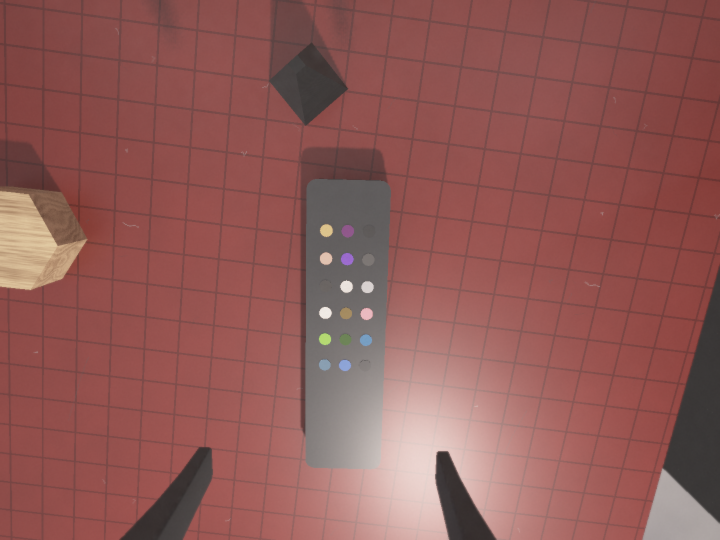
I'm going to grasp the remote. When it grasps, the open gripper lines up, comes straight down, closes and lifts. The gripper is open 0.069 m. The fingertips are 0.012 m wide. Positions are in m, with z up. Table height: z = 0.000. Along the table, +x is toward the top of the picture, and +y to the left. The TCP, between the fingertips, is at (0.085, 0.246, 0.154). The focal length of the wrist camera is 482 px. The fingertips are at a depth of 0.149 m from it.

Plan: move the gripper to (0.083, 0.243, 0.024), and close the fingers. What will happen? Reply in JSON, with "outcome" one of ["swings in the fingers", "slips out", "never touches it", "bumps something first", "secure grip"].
{"outcome": "never touches it"}

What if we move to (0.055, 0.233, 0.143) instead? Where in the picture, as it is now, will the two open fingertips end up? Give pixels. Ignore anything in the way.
(264, 519) and (464, 523)

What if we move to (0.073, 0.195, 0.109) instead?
(372, 422) and (542, 425)

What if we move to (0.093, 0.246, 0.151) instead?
(214, 431) and (434, 435)

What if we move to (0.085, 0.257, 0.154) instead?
(175, 461) and (399, 465)

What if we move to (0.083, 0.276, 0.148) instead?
(124, 455) and (338, 459)

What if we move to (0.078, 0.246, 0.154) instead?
(213, 481) and (435, 485)

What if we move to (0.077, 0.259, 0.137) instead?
(191, 453) and (390, 456)
